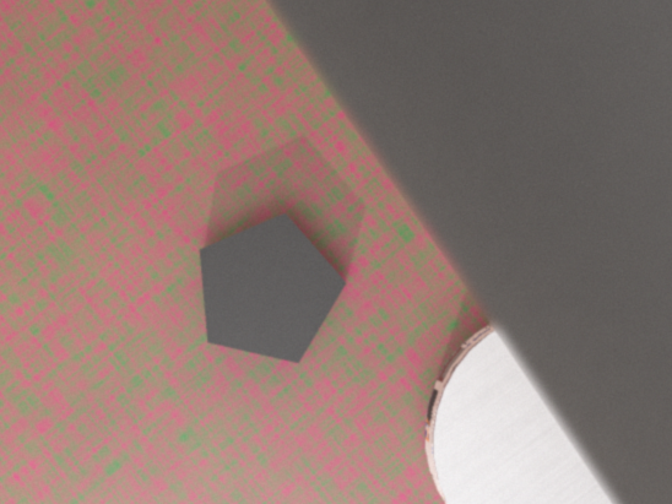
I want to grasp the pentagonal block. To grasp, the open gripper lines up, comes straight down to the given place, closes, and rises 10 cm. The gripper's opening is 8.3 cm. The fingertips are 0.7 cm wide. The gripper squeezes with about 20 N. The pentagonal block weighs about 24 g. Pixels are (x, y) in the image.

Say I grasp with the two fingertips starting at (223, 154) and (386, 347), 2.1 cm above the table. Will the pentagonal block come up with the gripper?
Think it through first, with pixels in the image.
Way in: clear.
Between the pads: nothing. They close 0.5 cm short of it.
Answer: No.
